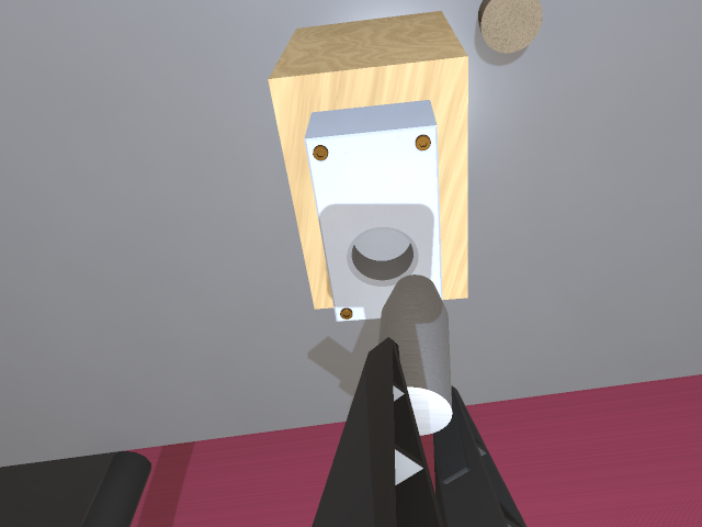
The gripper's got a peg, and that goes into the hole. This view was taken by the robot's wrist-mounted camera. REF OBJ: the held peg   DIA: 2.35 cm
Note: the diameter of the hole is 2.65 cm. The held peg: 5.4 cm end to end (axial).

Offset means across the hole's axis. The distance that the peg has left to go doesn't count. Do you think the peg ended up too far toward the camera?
Yes
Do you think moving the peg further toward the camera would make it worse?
Yes
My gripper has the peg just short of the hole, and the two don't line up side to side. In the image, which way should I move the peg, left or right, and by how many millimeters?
Left, 12 mm
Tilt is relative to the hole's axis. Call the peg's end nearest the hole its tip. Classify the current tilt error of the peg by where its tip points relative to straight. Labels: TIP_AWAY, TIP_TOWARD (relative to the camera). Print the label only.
TIP_TOWARD
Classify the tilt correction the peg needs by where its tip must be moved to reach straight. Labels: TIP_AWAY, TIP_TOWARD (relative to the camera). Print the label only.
TIP_AWAY
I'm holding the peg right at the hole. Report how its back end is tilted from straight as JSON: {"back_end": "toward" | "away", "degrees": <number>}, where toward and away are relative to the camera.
{"back_end": "away", "degrees": 4}
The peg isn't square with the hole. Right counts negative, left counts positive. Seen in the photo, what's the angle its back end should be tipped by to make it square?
-5°
